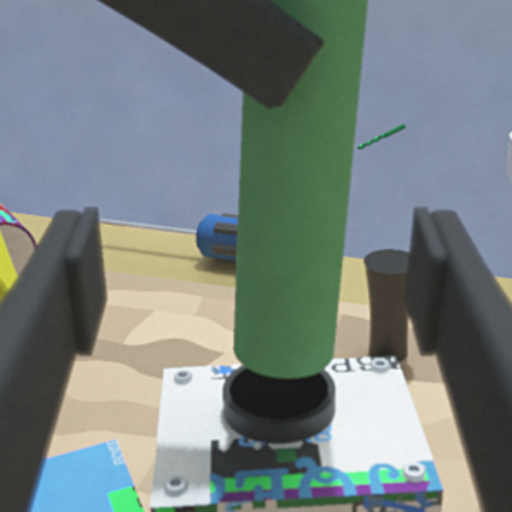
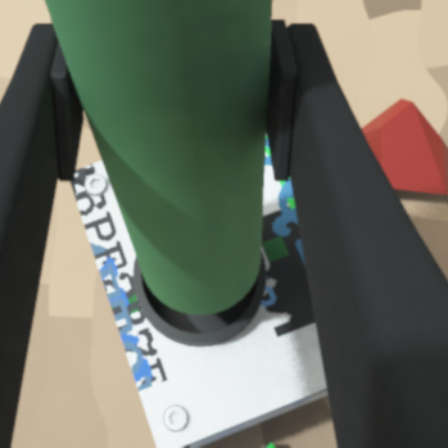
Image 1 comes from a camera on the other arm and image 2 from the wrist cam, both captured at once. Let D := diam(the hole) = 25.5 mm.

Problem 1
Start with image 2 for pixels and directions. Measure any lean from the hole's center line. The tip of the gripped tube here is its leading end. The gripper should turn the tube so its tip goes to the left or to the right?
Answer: So the tip goes to the left.
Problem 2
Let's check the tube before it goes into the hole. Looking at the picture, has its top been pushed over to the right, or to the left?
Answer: Left
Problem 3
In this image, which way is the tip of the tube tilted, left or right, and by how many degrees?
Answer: Right, 3 degrees
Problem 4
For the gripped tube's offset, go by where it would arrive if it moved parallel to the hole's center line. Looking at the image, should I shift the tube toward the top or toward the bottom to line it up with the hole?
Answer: Shift it toward the bottom of the image.
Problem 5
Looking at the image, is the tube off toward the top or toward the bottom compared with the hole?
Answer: It's off toward the top of the image.
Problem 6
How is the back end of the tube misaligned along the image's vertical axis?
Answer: Tilted up
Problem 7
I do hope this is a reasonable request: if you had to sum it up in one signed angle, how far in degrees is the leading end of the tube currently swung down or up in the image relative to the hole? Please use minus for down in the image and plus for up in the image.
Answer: -4°
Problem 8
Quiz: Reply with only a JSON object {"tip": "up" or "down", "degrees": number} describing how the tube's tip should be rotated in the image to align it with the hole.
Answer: {"tip": "up", "degrees": 4}
